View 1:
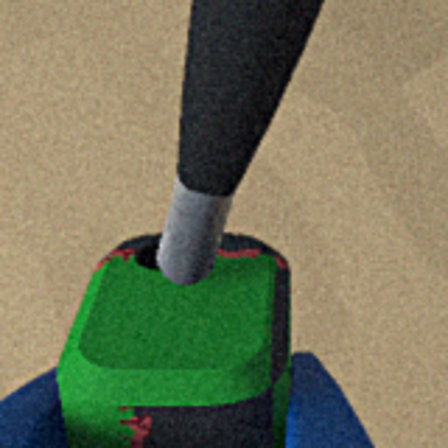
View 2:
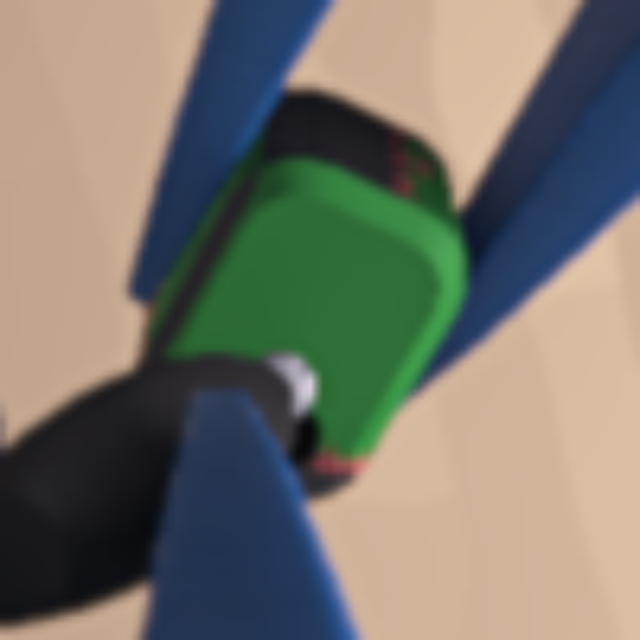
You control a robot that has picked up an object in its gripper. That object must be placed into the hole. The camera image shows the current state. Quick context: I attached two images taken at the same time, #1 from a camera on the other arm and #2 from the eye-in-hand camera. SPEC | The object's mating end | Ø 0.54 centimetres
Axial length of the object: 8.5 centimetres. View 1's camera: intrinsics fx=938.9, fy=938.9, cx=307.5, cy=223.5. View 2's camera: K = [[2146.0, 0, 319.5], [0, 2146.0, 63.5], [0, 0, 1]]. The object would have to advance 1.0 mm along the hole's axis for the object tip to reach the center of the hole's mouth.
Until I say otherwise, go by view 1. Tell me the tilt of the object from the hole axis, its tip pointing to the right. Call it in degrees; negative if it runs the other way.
-12.6

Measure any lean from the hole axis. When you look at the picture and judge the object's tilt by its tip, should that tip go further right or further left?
The tip should go further right.
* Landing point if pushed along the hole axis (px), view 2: (280, 380)
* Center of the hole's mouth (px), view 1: (164, 255)
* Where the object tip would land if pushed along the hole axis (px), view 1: (183, 276)
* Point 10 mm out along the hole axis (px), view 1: (157, 165)
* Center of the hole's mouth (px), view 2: (284, 436)
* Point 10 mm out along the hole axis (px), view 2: (281, 499)
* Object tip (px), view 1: (183, 267)

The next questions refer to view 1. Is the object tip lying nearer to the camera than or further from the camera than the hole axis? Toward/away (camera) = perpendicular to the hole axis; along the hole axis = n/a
Nearer

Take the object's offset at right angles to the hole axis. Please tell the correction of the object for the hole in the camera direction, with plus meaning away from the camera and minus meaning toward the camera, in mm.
+5 mm
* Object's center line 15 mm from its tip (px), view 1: (213, 155)
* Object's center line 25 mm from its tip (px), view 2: (232, 415)

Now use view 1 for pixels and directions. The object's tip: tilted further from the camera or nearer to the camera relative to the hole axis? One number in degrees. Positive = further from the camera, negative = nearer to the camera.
19.4

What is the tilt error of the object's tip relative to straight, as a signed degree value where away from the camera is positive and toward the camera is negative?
+19.4°
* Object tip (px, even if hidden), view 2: (280, 386)

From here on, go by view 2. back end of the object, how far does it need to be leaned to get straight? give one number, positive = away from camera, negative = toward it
+21.9°

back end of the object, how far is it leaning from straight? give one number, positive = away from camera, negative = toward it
-21.9°

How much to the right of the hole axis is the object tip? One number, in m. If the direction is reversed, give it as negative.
0.000

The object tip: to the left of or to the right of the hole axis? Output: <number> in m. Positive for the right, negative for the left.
0.000

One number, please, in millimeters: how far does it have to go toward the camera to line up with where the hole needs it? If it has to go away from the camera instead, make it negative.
-5 mm

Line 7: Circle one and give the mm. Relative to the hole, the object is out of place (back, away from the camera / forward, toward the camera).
Forward, toward the camera, 5 mm
